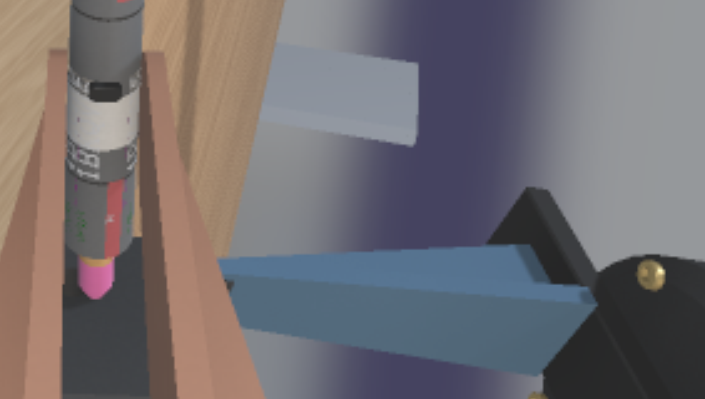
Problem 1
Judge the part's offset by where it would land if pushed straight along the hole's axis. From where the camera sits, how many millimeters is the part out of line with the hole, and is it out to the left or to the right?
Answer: 3 mm, to the right

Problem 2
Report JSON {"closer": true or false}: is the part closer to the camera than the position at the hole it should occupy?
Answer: {"closer": true}

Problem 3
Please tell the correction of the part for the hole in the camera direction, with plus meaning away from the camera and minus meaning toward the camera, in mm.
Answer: +2 mm

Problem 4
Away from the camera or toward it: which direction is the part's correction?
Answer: Away from the camera.
